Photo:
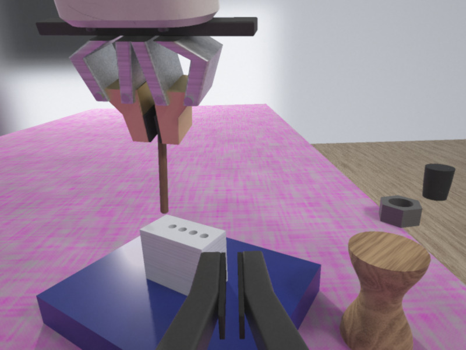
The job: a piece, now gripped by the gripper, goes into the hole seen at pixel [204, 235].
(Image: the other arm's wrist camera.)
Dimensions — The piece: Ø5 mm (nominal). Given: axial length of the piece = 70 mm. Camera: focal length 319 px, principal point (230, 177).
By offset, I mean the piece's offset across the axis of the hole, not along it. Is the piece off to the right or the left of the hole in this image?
The left
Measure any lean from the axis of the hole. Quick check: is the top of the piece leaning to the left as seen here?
No.
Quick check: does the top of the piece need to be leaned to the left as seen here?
Yes.
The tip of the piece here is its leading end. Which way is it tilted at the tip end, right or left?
left
